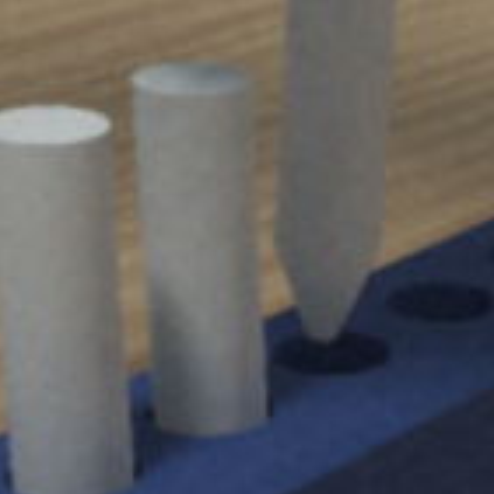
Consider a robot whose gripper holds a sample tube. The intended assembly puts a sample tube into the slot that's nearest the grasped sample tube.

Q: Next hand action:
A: Tilt the sample tube's back end 5 degrees to the left and 7 degrees toward the viewer, pivoting on its lower end. Move the sample tube 1.0 mm to the right and 0.7 mm toward the viewer. Then slide it straight in.
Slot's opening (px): (332, 353)
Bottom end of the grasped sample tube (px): (321, 337)
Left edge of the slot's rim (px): (272, 354)
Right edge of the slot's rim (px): (391, 352)
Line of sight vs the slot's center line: 68 degrees
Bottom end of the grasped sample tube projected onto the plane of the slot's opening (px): (321, 350)
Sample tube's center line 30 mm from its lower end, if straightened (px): (311, 49)
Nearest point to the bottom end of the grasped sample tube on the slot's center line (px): (331, 340)
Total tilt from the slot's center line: 9 degrees
